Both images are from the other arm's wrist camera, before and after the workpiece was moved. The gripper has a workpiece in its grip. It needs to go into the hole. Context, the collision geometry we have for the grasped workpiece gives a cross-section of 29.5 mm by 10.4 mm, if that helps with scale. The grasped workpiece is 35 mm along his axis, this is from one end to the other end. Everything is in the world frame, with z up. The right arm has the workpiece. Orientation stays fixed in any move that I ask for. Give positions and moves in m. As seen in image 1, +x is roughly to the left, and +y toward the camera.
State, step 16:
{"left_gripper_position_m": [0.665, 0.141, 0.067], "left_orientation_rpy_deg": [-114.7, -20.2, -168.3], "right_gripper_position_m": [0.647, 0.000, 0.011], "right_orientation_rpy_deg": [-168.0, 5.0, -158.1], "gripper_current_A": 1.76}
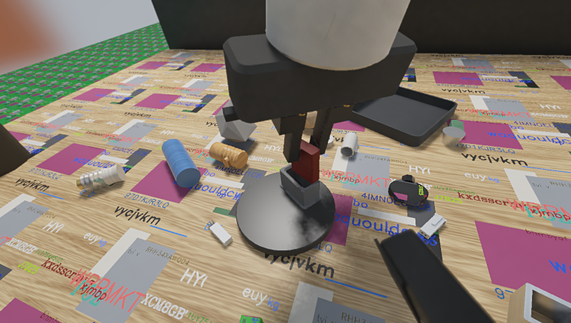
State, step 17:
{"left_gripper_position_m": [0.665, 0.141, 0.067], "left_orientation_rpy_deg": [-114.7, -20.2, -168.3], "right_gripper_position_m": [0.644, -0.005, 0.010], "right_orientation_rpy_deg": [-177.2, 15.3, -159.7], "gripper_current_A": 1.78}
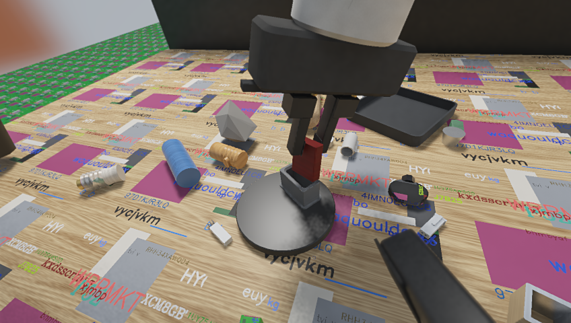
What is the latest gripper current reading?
1.78 A
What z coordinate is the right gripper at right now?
0.010 m
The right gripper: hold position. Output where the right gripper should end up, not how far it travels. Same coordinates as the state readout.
[0.644, -0.005, 0.010]
